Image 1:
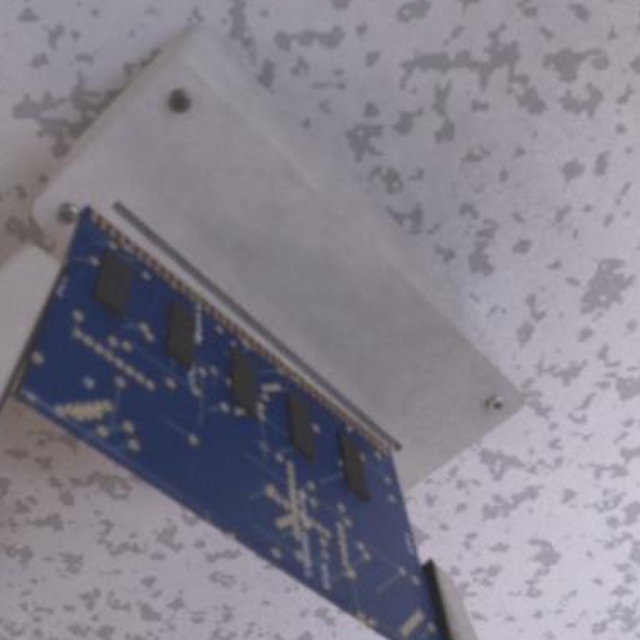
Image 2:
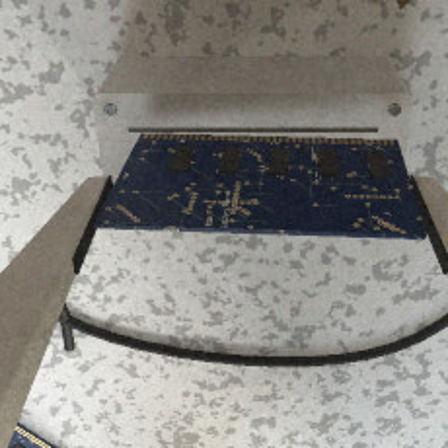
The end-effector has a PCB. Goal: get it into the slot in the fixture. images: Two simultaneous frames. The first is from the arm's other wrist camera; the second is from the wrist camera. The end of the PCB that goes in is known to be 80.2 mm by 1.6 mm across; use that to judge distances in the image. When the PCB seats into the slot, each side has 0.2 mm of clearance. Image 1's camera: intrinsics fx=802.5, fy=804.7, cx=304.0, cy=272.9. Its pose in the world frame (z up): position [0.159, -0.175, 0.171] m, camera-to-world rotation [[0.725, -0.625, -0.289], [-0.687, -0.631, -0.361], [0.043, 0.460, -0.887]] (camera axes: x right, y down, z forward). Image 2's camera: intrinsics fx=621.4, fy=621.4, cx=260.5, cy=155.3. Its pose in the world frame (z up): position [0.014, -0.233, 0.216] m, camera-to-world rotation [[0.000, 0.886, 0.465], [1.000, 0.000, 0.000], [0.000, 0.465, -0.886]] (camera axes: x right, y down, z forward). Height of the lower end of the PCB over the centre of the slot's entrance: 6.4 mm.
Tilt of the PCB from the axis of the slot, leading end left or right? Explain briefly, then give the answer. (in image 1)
Leading end at (252, 341)
50 mm back along its center line: (263, 549)
If it were straight, that would be at (246, 540)
The difference has a component of 16.6 px right
At about 7.39 px/mm, that's 16.6 / 7.39 = 2.2 mm
Its tail end leans asin(2.2 / 50) = 3° that way, so its leading end points left
Answer: Left
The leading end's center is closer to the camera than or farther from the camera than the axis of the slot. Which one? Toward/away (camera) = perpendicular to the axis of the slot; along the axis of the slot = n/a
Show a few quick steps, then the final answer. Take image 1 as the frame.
Image 1: leading end at (252, 341), slot at (269, 337)
Image 2: leading end at (267, 138), slot at (253, 130)
Let g be the gap along the axis, d the offset away from image 1's camera, and s the offset to the right in image 1
s ≈ -3.4 mm
In image 1 it looks 0.6 mm out along the axis: 0.53 g + 0.85 d + 0.02 s = 0.6
In image 2 it looks 2.5 mm out along the axis: 0.43 g - 0.62 d + 0.65 s = 2.5
Solving: g = 6.4 mm, d = -3.2 mm
Answer: Closer
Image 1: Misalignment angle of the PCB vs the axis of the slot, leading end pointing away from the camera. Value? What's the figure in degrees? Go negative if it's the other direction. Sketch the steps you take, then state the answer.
If it were straight, the PCB would be seen about 32° from end-on
It's seen about 34° from end-on
Its tail end leans 34 - 32 = 2° farther from the camera, so its leading end points closer to the camera
Answer: -2
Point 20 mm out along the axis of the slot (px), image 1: (270, 398)
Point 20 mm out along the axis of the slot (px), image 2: (252, 159)
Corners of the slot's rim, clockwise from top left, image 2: (132, 127), (374, 127), (373, 132), (132, 132)
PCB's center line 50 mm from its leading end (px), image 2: (257, 229)
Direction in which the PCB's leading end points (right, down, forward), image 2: [0.06, -0.47, 0.88]
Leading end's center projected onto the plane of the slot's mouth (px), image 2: (267, 129)
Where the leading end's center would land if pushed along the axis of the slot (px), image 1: (252, 324)
